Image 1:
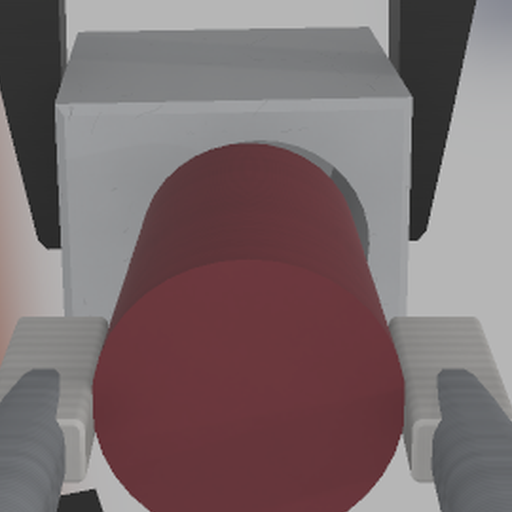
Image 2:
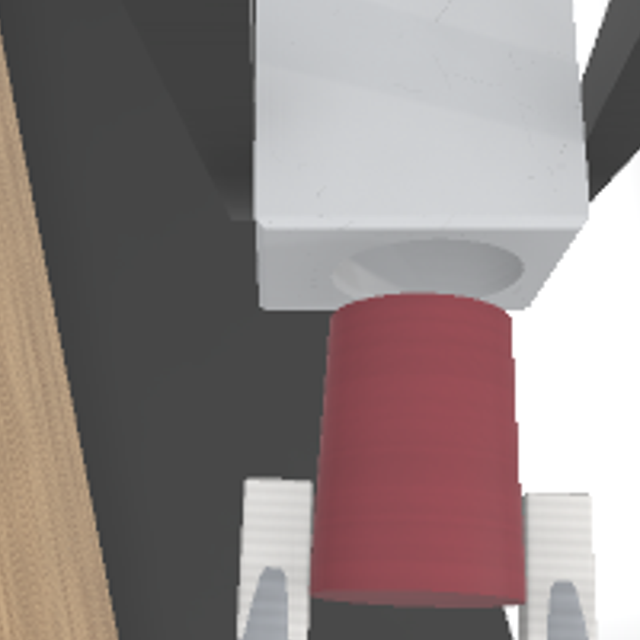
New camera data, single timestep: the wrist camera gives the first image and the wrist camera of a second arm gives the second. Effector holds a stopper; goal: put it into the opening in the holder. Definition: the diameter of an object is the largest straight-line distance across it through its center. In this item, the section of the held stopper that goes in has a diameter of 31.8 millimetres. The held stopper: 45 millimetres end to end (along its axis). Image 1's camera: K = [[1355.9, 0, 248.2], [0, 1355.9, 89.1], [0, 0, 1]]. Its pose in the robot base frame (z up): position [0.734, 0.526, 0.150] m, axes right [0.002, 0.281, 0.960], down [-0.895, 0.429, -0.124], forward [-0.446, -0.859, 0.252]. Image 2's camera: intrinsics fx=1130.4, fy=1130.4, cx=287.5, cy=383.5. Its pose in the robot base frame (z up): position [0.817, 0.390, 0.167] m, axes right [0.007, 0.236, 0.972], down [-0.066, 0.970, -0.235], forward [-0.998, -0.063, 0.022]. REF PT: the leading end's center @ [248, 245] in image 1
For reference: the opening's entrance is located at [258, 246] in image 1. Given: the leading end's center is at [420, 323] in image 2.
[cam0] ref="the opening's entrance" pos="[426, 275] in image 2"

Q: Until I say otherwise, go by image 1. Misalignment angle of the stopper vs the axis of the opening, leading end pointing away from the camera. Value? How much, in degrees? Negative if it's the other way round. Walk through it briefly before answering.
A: If it were straight, the stopper would be seen about 22° from end-on
It's seen about 22° from end-on
Its rear end leans 22 - 22 = 0°
Answer: 0
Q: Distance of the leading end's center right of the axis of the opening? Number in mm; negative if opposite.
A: -1.4
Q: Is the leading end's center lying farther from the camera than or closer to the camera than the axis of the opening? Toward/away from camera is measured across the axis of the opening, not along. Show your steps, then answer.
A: Image 1: leading end at [248, 245], opening at [258, 246]
Image 2: leading end at [420, 323], opening at [426, 275]
Let g be the gap along the axis, d the offset away from image 1's camera, and s the offset to the right in image 1
s ≈ -1.4 mm
In image 1 it looks -0.4 mm out along the axis: 0.38 g + 0.93 d + 0.01 s = -0.4
In image 2 it looks 7.8 mm out along the axis: 0.94 g + 0.35 d = 7.8
Solving: g = 10.0 mm, d = -4.5 mm
Answer: Closer
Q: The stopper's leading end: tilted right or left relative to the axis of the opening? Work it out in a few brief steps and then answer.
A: Leading end at [248, 245]
30 mm back along its center line: [248, 342]
If it were straight, that would be at [261, 340]
The difference has a component of 12.8 px left
At about 8.49 px/mm, that's 12.8 / 8.49 = 1.5 mm
Its rear end leans asin(1.5 / 30) = 3° that way, so its leading end points right
Answer: Right
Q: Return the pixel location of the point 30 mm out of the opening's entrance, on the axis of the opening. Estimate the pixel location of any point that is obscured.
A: [272, 335]
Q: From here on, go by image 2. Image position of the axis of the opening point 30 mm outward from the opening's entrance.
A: [433, 446]
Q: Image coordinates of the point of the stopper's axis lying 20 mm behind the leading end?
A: [418, 441]
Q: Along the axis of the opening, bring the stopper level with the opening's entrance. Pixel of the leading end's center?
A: [418, 266]
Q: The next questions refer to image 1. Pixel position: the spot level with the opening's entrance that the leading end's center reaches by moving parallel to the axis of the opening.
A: [245, 219]
